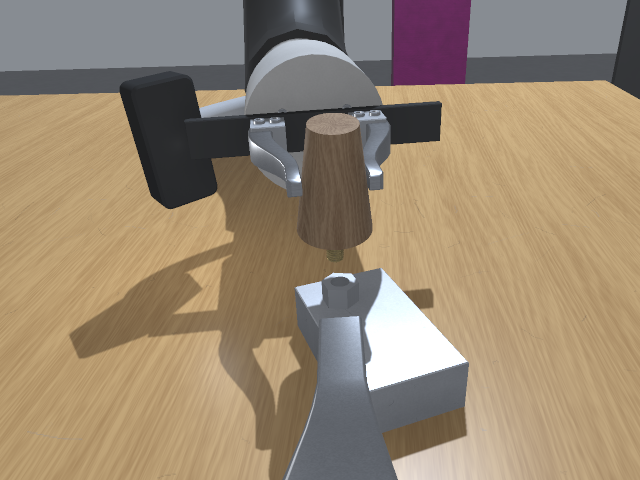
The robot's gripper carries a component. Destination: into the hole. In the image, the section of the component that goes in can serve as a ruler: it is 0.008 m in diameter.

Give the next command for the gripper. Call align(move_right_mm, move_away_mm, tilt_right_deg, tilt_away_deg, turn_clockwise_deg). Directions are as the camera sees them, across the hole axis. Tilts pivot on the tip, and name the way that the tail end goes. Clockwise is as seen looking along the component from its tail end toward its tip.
align(1.7, -6.6, -1, 8, 0)
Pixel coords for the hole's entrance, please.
(340, 281)
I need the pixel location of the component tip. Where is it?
(335, 257)
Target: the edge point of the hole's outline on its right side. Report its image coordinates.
(349, 281)
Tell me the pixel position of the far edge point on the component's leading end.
(335, 252)
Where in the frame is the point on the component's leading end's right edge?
(343, 257)
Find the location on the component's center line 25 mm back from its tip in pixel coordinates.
(334, 211)
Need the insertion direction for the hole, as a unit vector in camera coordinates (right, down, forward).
[0.04, 0.88, 0.47]
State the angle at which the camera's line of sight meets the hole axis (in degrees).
58.4
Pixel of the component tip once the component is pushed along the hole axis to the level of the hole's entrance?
(335, 274)
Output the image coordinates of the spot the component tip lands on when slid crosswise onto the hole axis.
(339, 264)
